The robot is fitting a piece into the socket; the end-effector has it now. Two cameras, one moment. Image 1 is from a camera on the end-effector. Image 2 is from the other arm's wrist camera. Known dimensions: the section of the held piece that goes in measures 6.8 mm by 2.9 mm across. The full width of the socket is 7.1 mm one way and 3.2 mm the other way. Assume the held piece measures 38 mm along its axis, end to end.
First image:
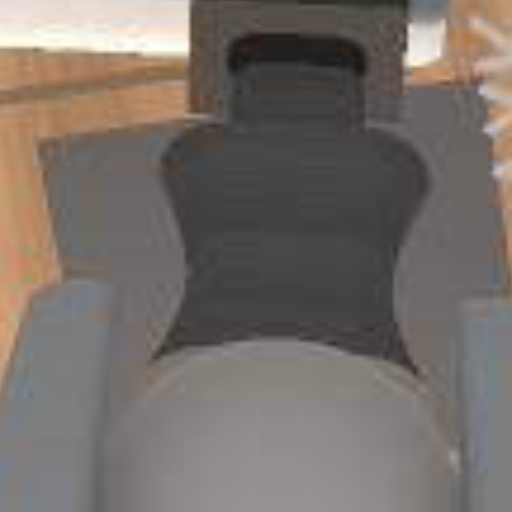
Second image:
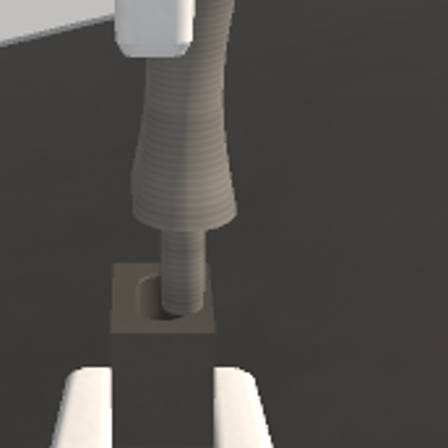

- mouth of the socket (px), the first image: [296, 62]
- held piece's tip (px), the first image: [298, 87]
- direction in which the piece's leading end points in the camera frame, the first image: [0.09, -0.53, 0.85]
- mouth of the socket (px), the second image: [161, 296]
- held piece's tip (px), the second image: [181, 293]
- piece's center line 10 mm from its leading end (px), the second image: [182, 164]
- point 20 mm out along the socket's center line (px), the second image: [162, 27]
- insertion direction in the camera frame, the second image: [0.02, 0.92, 0.40]
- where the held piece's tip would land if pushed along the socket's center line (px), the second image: [181, 295]
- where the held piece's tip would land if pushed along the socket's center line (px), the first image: [298, 84]

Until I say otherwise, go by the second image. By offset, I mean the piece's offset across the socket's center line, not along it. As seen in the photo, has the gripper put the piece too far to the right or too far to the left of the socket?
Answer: It has put it too far to the right.

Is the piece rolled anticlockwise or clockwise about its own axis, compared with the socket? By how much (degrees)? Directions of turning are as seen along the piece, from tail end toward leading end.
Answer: 0.7° anticlockwise
